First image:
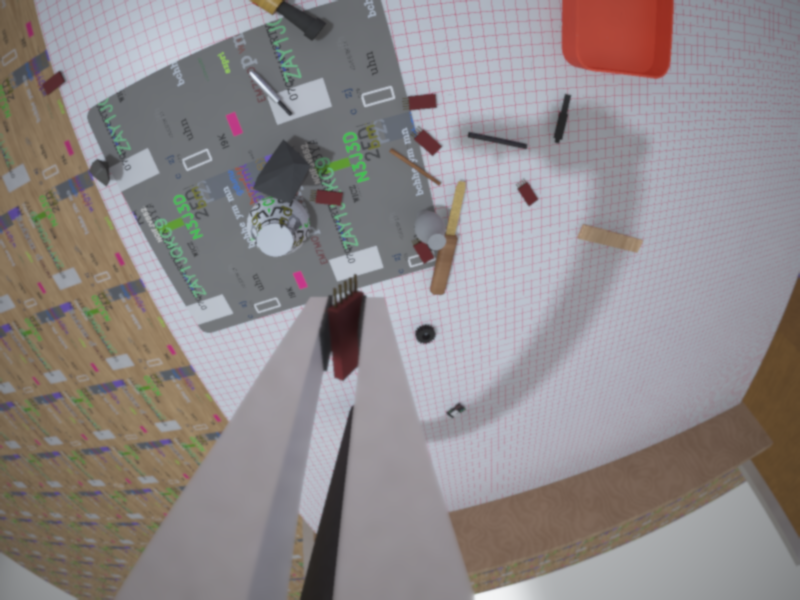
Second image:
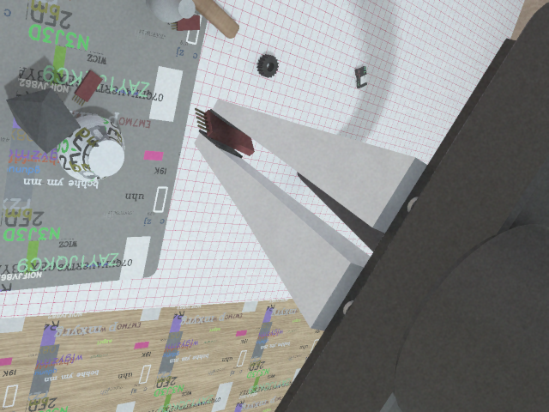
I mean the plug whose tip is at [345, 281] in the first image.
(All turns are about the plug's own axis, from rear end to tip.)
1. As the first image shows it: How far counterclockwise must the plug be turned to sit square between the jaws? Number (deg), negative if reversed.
29

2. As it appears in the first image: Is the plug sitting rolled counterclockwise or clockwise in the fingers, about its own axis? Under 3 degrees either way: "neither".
Clockwise

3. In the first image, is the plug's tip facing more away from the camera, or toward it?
Toward

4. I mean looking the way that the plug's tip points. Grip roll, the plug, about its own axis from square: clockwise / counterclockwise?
Counterclockwise

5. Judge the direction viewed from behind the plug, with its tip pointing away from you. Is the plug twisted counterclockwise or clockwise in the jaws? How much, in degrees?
Counterclockwise, 29 degrees
